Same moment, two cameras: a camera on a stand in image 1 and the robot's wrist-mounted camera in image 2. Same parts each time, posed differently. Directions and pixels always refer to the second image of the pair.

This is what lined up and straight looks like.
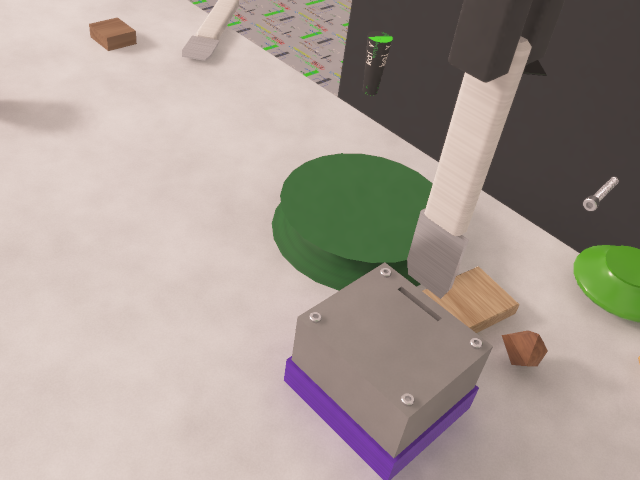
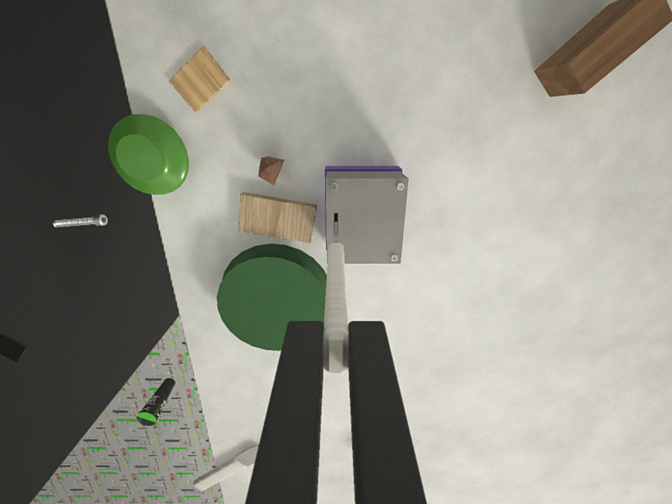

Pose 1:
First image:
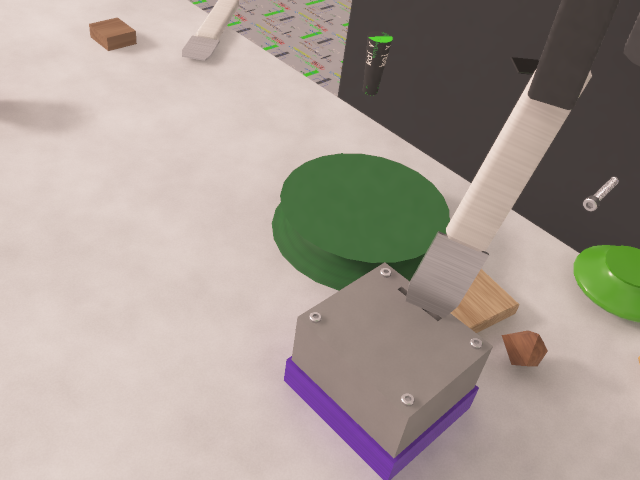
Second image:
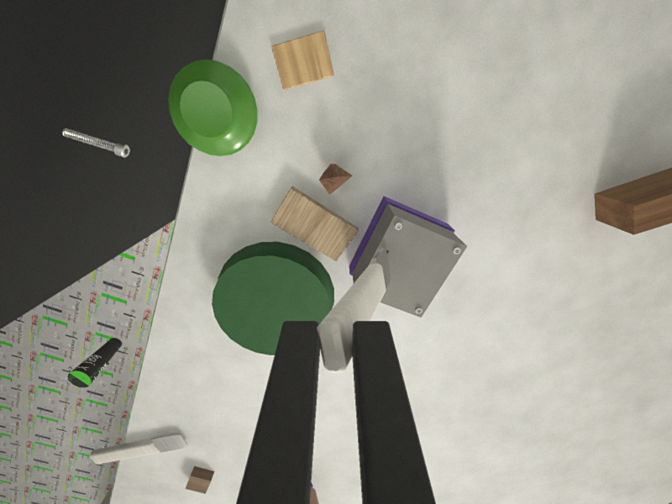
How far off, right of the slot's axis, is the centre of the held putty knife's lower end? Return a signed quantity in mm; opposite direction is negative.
+6.0

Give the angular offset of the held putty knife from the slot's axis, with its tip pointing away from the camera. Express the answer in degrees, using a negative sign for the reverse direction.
+15.5

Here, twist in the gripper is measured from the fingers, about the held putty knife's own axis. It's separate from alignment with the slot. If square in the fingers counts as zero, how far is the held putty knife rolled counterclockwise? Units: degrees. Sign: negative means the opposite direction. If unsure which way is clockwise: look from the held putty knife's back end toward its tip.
+11.2

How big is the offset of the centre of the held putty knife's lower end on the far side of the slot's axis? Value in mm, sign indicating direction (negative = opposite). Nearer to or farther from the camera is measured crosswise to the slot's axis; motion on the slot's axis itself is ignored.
-1.7
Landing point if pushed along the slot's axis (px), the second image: x=386, y=260

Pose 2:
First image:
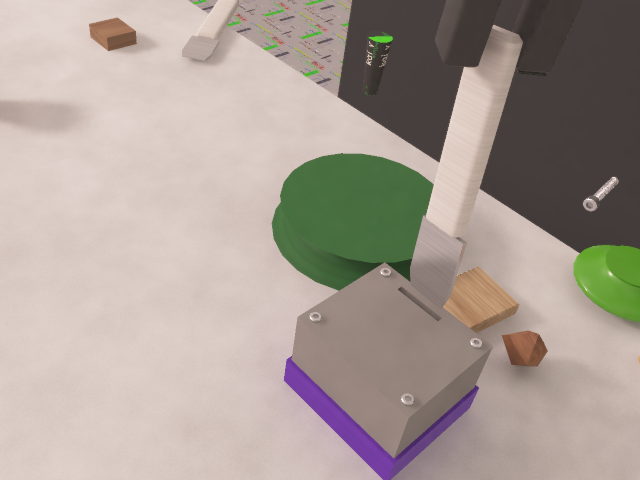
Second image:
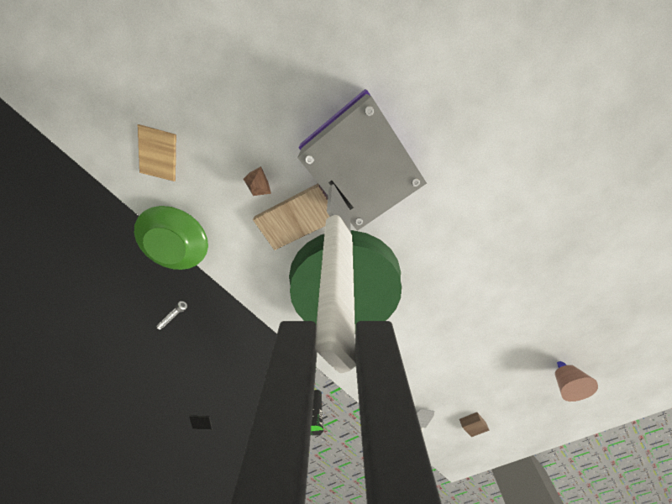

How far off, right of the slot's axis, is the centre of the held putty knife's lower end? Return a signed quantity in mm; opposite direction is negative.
-0.9

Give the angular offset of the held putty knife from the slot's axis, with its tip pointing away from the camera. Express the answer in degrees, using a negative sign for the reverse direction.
-8.6

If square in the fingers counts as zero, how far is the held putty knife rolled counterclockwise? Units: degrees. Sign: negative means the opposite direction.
+29.5

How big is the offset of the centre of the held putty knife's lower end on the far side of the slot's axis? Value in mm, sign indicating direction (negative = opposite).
-2.0
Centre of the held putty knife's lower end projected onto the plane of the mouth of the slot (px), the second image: x=339, y=192

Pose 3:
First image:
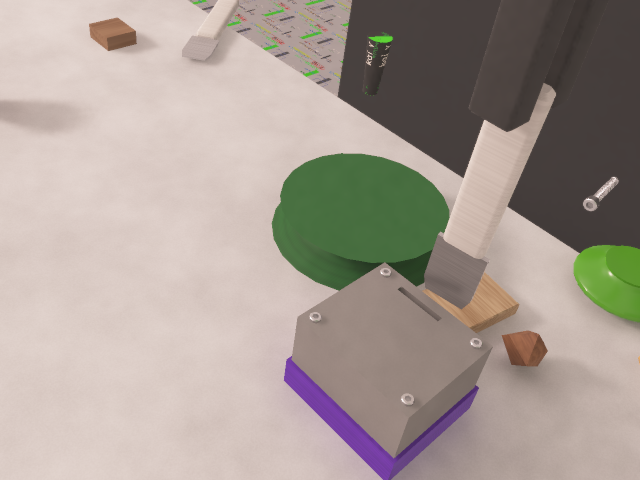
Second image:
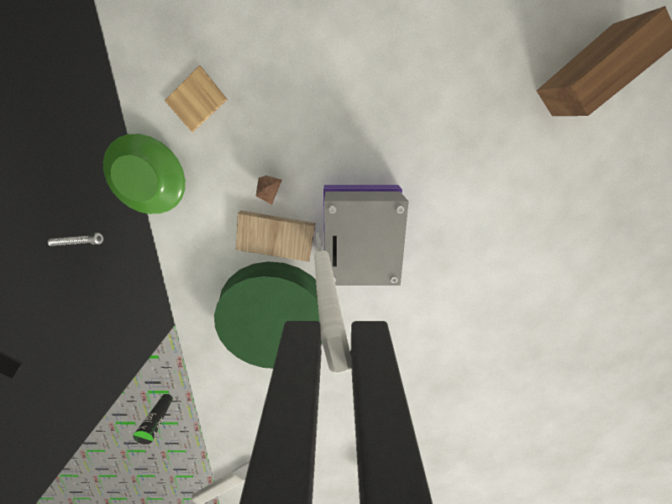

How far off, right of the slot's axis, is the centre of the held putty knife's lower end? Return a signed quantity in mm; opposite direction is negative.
-10.3

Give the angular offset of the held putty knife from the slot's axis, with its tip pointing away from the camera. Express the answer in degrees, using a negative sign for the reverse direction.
+4.5

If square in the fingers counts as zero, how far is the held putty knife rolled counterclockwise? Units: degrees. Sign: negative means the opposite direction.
+11.6

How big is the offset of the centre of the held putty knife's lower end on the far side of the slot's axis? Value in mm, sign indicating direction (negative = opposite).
-5.0
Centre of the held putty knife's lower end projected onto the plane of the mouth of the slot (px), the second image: x=320, y=244

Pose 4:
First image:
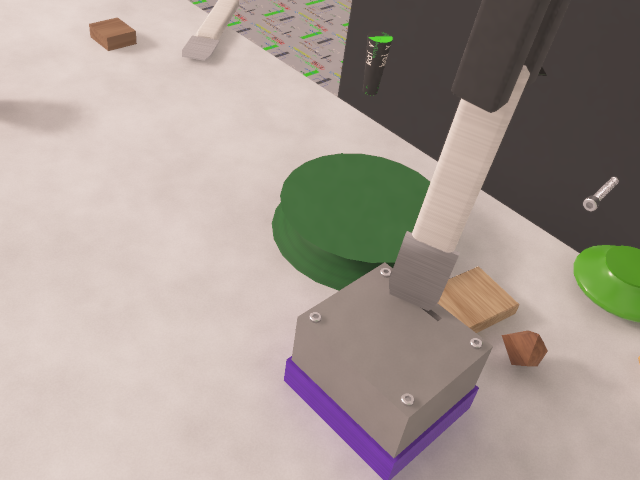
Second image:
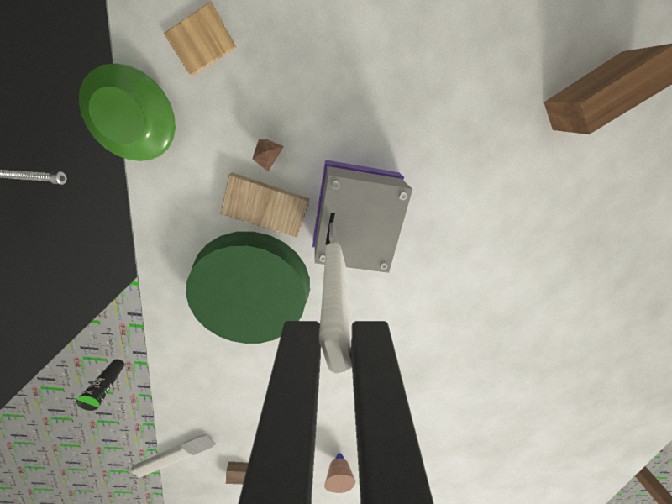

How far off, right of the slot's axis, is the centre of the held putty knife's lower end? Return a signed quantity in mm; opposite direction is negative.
+3.6

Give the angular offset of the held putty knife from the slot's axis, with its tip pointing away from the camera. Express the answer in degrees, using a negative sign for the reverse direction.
+2.9

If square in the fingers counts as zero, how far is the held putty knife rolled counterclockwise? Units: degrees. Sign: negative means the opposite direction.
+13.8

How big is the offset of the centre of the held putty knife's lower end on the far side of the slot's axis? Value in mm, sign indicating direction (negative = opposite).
+3.8
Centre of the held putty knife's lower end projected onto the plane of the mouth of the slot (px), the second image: x=335, y=233

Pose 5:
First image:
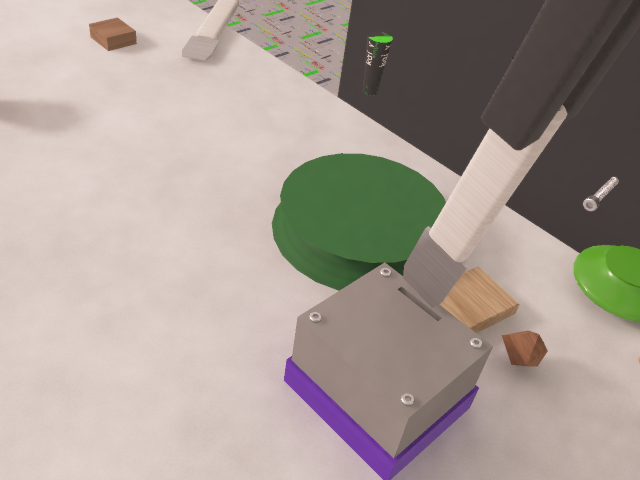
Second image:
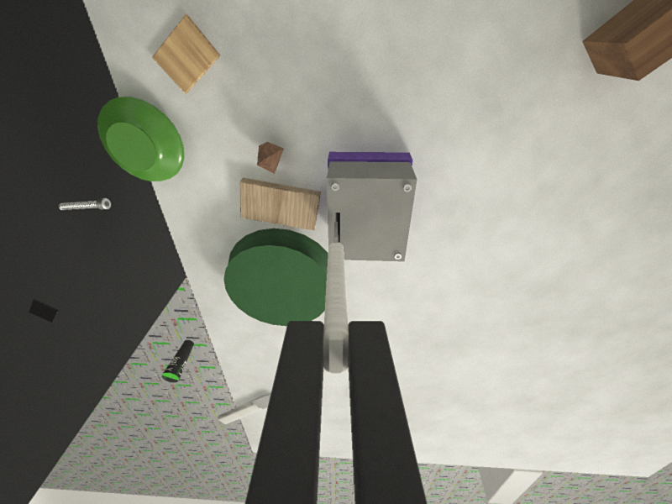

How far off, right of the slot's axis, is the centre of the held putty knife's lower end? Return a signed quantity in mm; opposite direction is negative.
-0.8

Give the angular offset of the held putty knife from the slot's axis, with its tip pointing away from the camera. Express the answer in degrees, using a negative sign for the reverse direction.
+12.4

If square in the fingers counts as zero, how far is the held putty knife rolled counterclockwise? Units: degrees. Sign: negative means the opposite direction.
0.0

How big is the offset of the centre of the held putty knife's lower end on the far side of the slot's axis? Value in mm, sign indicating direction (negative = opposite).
+3.0
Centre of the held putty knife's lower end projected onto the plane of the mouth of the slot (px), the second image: x=336, y=231
